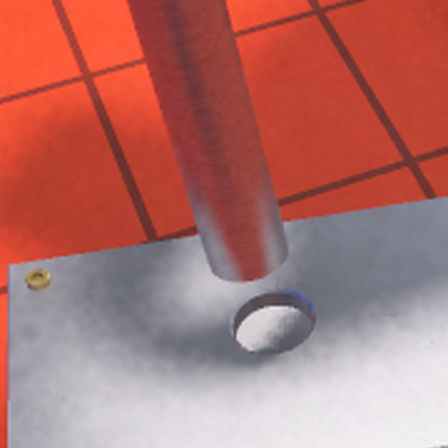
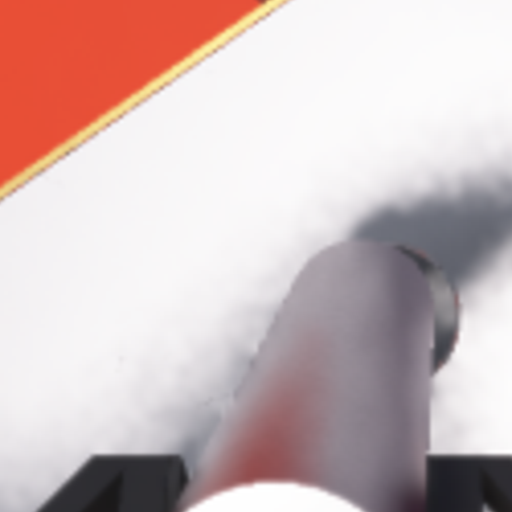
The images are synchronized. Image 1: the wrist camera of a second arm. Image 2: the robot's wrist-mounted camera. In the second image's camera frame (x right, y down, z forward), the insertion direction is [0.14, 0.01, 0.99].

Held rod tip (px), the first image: (248, 255)
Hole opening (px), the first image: (272, 320)
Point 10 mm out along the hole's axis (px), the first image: (266, 282)
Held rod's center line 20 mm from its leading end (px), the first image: (219, 153)
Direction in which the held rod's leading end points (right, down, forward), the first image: [0.13, 0.73, 0.67]
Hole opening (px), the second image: (386, 316)
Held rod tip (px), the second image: (360, 312)
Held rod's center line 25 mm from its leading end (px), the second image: (345, 368)
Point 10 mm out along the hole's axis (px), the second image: (367, 326)
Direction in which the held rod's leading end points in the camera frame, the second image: [0.00, -0.07, 1.00]
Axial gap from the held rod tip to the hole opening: 18.3 mm
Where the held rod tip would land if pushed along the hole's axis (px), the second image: (396, 295)
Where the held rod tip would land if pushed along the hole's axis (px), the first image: (262, 328)
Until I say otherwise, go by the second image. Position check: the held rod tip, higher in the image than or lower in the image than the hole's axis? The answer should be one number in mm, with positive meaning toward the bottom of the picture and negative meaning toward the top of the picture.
-2.1
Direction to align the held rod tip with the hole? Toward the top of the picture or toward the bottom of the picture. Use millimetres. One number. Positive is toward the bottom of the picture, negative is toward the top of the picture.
2.1
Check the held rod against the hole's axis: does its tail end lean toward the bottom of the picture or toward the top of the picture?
Down
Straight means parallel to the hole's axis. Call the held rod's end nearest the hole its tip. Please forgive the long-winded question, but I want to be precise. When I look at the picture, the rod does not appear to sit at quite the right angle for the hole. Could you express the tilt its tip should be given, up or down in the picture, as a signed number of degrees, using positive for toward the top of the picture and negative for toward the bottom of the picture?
-4°
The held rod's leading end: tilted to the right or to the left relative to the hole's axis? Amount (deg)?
8° left
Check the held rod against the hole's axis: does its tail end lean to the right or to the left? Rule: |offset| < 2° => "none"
Right
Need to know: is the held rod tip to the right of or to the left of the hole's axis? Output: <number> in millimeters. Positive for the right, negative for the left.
0.9
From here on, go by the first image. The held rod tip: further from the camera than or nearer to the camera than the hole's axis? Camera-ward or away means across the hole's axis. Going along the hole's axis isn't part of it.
Nearer
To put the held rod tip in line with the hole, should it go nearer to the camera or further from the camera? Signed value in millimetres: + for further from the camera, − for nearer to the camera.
1.2
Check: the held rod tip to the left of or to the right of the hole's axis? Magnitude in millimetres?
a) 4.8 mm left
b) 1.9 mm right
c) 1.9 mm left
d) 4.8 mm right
c
